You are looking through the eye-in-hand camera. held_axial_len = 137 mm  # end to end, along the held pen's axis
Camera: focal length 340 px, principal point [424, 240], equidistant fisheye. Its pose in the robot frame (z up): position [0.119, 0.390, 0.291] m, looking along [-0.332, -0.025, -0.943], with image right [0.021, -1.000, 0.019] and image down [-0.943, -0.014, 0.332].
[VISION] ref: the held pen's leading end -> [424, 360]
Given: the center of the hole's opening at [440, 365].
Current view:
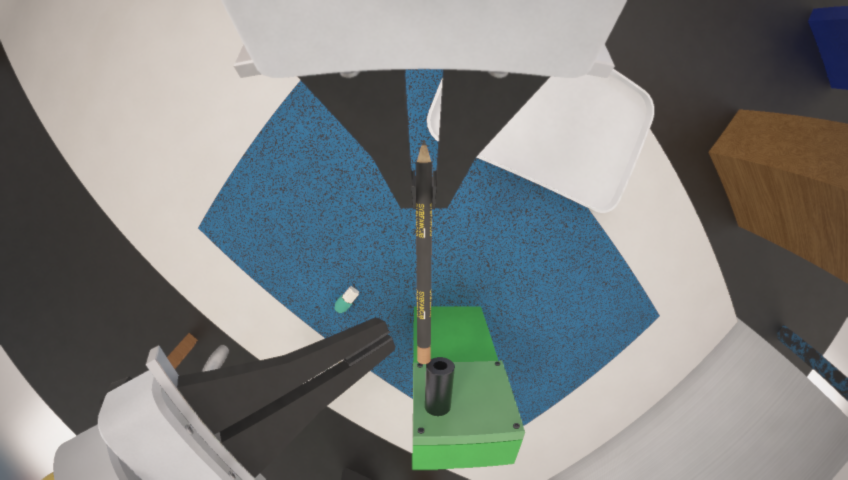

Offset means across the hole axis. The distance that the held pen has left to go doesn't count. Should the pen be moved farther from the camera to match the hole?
No
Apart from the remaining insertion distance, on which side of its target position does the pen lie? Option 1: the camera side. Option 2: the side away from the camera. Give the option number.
2
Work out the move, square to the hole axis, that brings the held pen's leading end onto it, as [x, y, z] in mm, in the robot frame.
[0.0, -10.5, 4.1]
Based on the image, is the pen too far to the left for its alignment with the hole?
Yes
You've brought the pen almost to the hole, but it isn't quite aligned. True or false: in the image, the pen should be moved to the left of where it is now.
False
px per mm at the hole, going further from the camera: 1.0
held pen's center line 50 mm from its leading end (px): [424, 294]
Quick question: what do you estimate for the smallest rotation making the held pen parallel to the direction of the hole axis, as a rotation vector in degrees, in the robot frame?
[0, 0, -1]
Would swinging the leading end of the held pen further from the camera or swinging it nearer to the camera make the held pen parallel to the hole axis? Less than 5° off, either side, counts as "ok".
ok
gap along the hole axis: 1 mm
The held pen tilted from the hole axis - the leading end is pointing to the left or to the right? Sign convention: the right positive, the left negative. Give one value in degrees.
1
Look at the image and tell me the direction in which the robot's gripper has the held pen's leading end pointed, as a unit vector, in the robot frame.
[-1.00, -0.02, 0.00]
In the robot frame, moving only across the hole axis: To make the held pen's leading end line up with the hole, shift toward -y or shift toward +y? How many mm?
-y, 11 mm
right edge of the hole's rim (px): [447, 365]
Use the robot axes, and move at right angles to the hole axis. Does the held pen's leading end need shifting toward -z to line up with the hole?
no
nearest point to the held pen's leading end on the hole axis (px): [440, 364]
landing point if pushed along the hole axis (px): [423, 361]
